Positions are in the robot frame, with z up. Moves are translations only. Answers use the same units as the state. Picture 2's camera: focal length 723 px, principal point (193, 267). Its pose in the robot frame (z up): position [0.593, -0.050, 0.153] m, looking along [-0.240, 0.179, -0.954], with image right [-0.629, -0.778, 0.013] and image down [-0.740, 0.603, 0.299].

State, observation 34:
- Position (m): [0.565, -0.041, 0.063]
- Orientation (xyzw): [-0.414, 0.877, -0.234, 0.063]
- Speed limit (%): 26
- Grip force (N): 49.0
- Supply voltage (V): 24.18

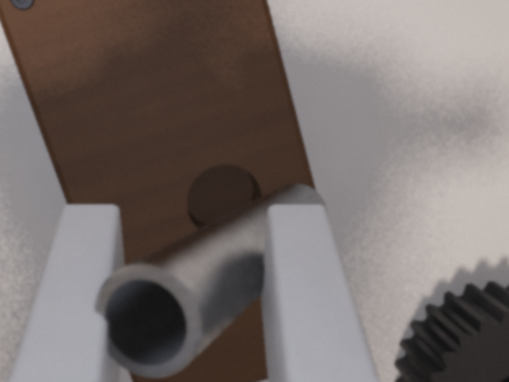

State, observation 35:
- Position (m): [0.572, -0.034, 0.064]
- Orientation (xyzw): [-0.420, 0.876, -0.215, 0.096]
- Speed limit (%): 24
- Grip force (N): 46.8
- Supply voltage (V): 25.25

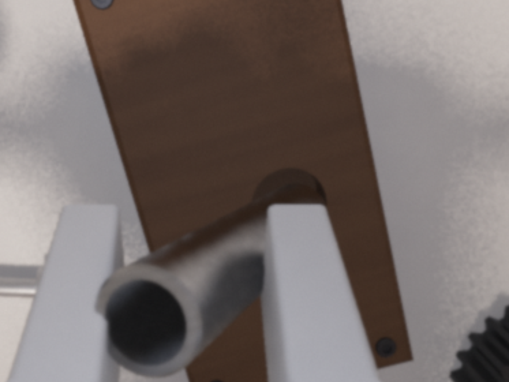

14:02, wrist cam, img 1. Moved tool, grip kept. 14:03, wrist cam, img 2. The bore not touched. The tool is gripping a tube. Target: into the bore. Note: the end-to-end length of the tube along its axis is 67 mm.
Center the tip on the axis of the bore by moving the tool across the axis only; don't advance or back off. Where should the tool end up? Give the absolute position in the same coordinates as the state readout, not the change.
[0.572, -0.034, 0.064]
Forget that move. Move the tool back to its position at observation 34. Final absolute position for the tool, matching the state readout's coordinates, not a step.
[0.565, -0.041, 0.063]
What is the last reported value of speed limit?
24%
